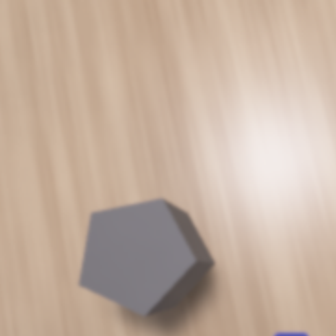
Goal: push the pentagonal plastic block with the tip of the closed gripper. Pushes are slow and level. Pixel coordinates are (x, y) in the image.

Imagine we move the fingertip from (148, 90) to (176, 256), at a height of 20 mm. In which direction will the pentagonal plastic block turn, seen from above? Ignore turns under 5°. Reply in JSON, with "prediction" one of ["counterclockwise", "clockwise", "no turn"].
{"prediction": "clockwise"}
